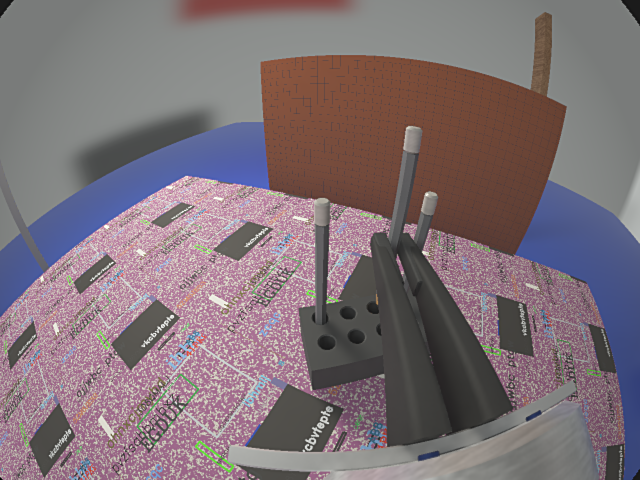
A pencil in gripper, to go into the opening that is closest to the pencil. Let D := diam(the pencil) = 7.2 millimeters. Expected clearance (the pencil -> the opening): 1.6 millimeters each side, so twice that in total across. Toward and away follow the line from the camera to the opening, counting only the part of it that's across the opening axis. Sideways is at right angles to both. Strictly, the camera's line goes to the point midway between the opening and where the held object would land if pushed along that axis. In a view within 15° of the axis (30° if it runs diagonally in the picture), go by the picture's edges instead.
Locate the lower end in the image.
[377, 306]

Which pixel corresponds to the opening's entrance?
[374, 307]

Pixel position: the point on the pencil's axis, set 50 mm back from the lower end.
[392, 250]

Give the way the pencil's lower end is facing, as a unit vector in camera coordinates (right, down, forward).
[0.00, 0.79, 0.62]

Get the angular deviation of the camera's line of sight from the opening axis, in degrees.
40°

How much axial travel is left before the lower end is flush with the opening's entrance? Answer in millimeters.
1.1 mm

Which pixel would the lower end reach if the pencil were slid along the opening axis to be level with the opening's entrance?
[376, 307]
